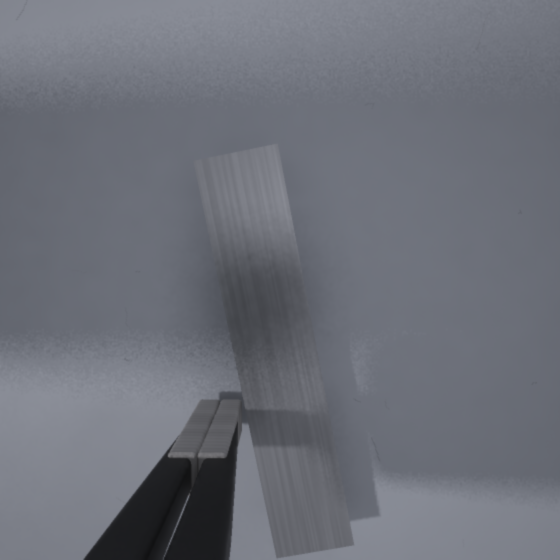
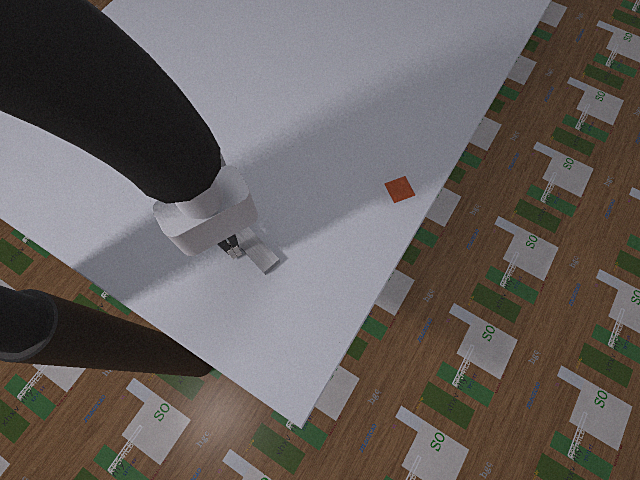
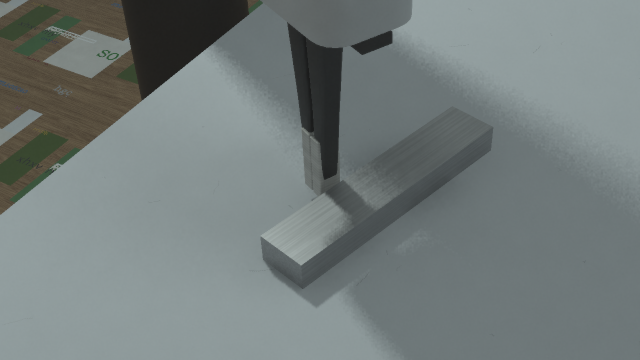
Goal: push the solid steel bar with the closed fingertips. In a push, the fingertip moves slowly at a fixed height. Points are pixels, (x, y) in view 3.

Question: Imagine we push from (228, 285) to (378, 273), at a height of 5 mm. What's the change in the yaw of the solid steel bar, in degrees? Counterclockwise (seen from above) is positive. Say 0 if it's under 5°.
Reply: 21
